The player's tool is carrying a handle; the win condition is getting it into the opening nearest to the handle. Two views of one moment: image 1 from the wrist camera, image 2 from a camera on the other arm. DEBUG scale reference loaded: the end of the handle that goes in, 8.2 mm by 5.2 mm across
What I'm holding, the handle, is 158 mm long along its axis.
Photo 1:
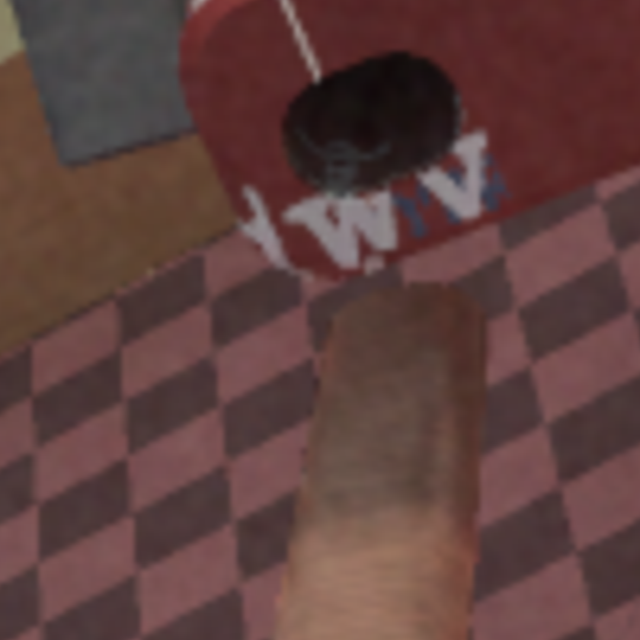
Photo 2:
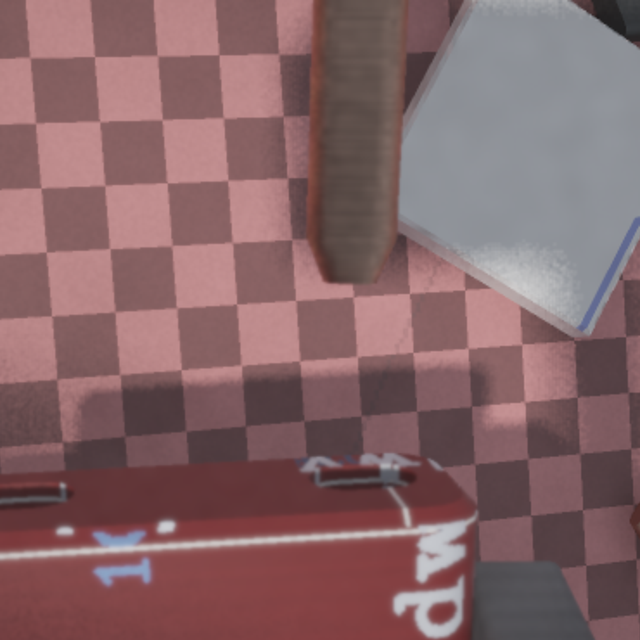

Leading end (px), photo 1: [410, 313]
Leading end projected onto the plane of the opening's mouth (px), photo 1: [413, 211]
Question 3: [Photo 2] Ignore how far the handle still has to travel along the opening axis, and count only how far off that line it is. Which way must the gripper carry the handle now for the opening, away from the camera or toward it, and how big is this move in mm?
Toward the camera, 5 mm.
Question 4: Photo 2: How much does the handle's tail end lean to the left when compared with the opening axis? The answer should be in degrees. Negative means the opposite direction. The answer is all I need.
-2
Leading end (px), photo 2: [349, 282]
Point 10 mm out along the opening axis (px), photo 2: [364, 370]
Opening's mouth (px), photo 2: [363, 476]
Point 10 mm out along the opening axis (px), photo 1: [368, 180]
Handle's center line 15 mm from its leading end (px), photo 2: [356, 112]
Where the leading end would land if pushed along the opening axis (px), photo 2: [348, 459]
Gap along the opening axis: 17 mm
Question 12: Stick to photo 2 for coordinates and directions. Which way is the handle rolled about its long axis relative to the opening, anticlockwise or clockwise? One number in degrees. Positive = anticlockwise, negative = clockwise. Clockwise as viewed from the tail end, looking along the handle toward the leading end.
-10
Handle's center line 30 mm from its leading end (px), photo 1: [382, 543]
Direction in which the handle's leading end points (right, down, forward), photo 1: [0.03, -0.45, 0.89]
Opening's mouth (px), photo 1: [372, 126]
